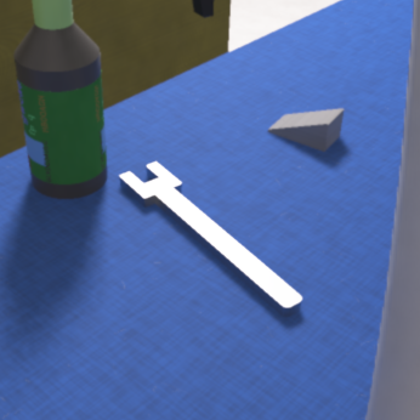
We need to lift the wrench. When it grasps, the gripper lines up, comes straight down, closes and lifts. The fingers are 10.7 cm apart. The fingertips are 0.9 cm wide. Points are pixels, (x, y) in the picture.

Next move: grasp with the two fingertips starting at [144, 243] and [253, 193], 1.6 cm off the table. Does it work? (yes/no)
no
